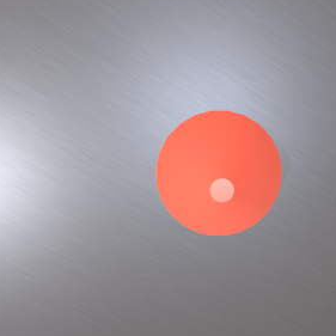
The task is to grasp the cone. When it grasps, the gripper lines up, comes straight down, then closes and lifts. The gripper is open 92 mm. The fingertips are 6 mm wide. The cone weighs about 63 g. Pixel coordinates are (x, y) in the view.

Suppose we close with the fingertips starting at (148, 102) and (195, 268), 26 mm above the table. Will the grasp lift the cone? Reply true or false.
false
